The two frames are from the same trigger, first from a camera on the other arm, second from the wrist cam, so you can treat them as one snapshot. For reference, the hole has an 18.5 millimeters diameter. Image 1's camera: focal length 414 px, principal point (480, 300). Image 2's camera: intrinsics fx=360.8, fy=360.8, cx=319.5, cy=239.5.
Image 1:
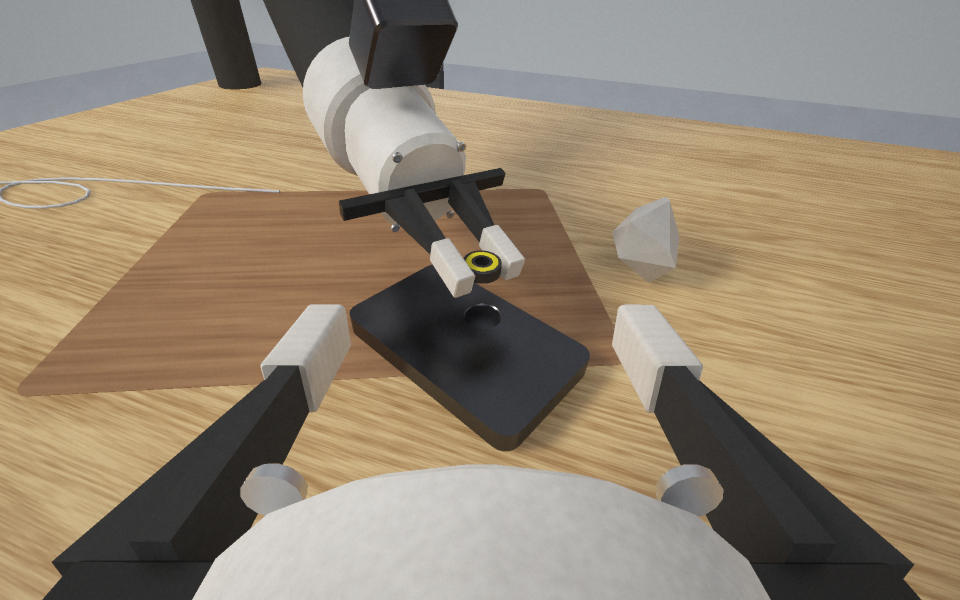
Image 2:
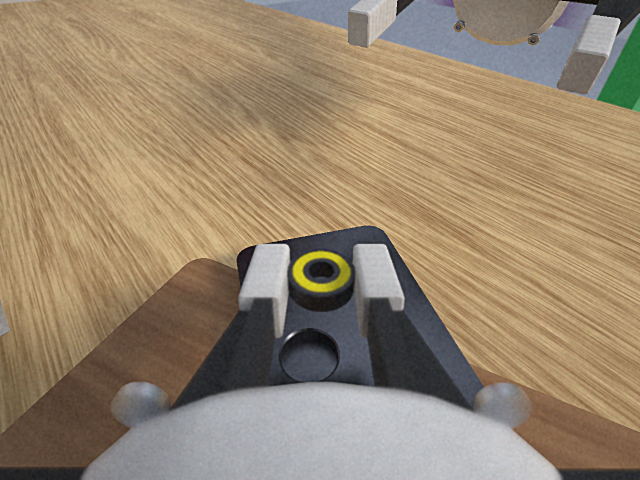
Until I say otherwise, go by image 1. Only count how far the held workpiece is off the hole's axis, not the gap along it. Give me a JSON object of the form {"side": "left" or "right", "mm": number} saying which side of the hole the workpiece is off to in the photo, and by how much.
{"side": "left", "mm": 1.6}

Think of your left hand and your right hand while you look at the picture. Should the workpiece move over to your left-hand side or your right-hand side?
It should move over to the right-hand side.

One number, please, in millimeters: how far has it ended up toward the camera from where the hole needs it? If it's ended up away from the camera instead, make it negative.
+3.8 mm

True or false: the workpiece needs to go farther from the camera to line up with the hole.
True

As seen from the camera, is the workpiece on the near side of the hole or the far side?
near
